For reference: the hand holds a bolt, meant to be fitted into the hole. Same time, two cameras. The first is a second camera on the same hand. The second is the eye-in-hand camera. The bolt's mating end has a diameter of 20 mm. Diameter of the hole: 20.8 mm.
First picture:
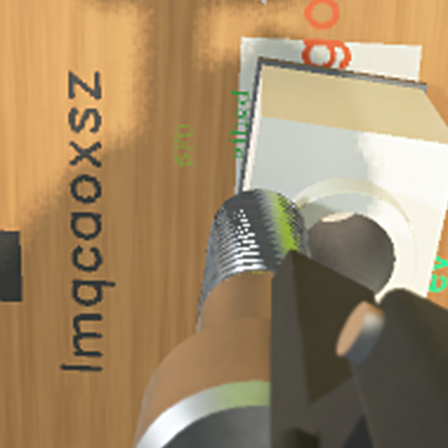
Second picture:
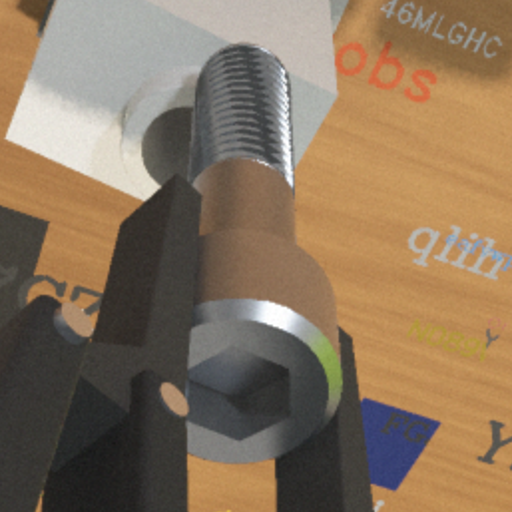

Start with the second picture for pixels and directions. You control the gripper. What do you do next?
Move the bolt 10.4 mm to the left and 16.2 mm away from the viewer. Then slide it straight in.
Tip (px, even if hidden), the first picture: [258, 233]
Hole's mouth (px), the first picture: [345, 260]
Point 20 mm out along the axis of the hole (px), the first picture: [352, 297]
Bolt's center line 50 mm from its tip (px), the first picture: [257, 332]
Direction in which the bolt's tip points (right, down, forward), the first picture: [0.00, -0.36, 0.93]
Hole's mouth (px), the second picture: [188, 152]
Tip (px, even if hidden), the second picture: [243, 88]
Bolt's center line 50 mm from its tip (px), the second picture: [240, 214]
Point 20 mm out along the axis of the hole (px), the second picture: [183, 198]
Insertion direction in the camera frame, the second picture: [0.05, -0.71, 0.71]
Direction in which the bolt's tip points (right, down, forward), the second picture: [0.04, -0.71, 0.70]
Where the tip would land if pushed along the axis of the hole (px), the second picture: [243, 83]
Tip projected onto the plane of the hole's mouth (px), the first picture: [258, 230]
